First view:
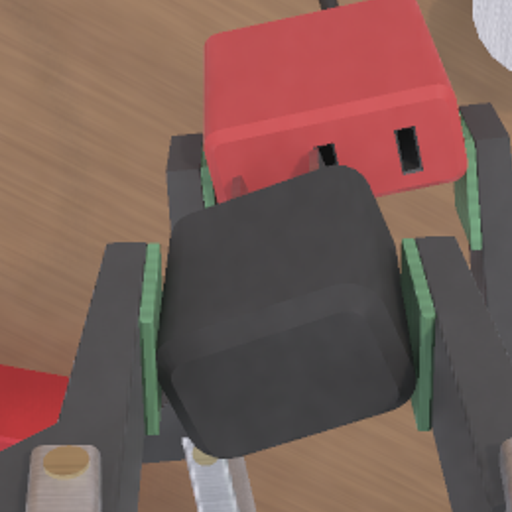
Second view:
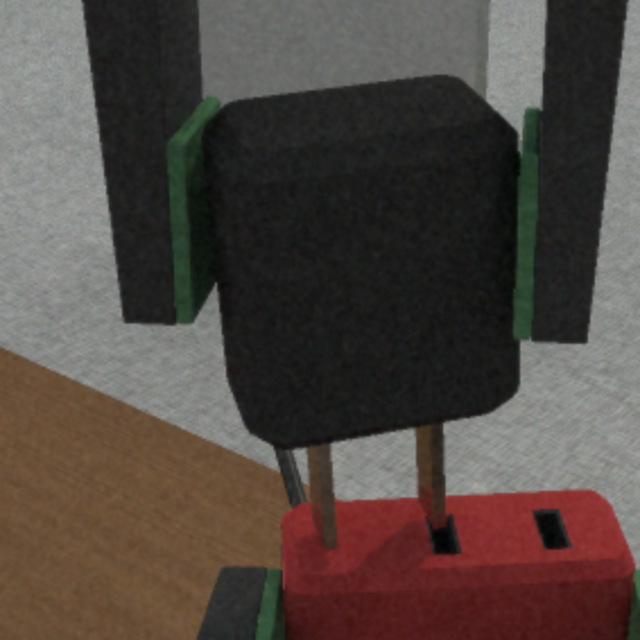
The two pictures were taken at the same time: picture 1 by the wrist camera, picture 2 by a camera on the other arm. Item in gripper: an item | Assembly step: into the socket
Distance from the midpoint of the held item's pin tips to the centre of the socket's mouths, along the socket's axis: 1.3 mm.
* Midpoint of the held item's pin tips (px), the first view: [282, 178]
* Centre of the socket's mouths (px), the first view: [368, 159]
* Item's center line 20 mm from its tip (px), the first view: [283, 249]
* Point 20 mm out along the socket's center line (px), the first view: [384, 226]
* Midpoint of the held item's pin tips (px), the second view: [379, 525]
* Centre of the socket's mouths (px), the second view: [497, 531]
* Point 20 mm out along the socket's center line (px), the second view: [505, 379]
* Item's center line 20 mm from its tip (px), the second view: [370, 373]
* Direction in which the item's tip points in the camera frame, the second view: [0.04, 0.88, 0.47]
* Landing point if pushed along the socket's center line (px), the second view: [378, 535]
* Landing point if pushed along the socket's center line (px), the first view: [281, 174]
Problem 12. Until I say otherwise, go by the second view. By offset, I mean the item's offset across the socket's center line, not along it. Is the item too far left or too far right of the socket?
left
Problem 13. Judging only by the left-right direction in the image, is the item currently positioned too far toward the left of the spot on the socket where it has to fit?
Yes
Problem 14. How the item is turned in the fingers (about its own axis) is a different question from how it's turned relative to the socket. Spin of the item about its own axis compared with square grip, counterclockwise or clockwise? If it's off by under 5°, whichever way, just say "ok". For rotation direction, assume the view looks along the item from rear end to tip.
Counterclockwise
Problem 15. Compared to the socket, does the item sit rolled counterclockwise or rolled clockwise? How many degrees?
Counterclockwise, 10°
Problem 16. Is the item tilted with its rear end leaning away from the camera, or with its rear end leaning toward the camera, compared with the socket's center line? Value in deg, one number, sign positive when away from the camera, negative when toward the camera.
-1
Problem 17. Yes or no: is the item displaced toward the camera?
Yes
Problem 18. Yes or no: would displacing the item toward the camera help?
No
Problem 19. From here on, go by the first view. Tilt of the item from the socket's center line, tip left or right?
Right
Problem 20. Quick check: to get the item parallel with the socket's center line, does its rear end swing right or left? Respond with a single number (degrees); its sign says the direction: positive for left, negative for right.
-3
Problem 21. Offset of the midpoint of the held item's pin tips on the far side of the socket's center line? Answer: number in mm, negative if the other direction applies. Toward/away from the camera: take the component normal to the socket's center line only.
0.1
